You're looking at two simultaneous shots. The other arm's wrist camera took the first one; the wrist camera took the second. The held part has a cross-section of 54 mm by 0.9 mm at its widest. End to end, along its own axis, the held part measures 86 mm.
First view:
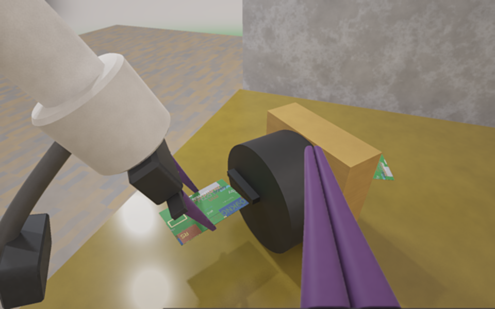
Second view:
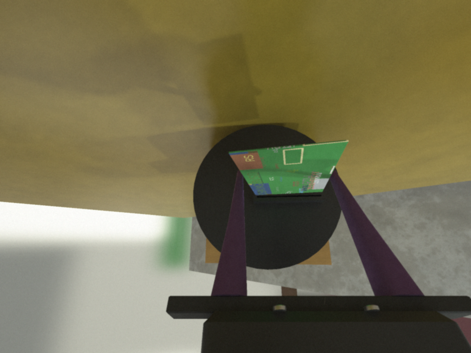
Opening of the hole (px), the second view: (288, 196)
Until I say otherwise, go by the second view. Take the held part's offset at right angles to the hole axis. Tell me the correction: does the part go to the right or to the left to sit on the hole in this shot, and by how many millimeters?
To the right, 1.3 millimeters
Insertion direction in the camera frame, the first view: [0.85, -0.31, 0.43]
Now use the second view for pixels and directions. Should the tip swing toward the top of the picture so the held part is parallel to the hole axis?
Yes
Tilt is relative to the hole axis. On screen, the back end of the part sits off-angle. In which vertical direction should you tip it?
Down
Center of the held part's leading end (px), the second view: (287, 193)
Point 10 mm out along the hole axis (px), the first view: (231, 190)
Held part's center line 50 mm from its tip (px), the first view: (198, 211)
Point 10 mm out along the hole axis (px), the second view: (290, 193)
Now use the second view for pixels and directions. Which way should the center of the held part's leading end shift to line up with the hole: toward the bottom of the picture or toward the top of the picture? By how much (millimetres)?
Down, 1.3 mm
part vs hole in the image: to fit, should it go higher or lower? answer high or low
low
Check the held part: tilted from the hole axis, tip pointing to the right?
Yes
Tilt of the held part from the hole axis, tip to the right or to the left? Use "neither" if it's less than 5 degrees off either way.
Right
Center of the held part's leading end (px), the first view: (234, 190)
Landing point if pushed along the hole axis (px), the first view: (239, 188)
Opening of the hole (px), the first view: (238, 187)
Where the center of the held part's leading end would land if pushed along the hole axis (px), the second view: (286, 194)
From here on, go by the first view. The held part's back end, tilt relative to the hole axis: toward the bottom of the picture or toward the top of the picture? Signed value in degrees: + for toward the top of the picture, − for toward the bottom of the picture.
-7
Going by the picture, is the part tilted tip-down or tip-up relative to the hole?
tip-up
